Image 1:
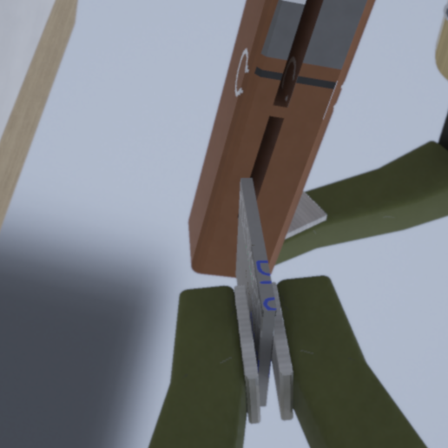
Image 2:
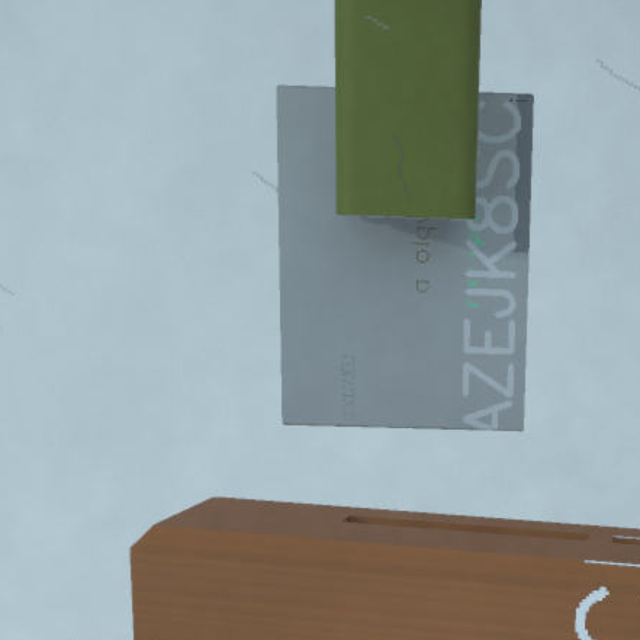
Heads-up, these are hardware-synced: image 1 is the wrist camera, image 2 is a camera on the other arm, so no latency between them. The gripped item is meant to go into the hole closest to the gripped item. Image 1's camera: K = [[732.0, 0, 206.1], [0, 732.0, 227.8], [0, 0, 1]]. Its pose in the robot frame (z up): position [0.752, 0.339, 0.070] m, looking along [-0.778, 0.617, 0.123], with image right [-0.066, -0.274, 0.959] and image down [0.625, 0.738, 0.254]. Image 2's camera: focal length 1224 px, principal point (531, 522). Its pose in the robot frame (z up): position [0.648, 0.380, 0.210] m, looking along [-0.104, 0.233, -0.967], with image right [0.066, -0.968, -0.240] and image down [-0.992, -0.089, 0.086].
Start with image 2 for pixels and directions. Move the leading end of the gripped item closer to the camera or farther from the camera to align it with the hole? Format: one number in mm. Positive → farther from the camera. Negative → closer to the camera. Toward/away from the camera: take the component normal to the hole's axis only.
-4
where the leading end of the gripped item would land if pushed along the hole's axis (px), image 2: (403, 517)
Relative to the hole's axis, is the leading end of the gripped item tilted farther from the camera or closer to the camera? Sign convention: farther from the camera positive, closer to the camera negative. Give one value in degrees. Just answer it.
0.2
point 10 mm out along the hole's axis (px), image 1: (265, 203)
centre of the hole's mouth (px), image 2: (464, 527)
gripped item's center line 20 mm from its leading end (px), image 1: (255, 305)
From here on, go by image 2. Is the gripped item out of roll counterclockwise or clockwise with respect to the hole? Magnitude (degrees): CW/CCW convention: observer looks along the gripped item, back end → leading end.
11.9 degrees counterclockwise
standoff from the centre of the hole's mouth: 9 mm
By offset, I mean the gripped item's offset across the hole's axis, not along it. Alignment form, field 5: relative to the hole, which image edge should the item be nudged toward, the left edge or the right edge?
Right edge
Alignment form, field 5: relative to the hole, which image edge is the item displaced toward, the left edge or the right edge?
Left edge
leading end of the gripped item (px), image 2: (404, 426)
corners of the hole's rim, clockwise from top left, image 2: (341, 521), (350, 515), (590, 534), (586, 540)
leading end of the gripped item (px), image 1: (243, 228)
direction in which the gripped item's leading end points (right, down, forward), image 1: [-0.07, -0.65, 0.75]
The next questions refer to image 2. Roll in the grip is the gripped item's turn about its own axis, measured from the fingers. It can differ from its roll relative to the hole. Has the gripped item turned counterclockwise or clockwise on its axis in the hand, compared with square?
clockwise
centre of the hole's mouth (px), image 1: (259, 170)
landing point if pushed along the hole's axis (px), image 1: (238, 197)
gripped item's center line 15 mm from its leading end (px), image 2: (405, 274)
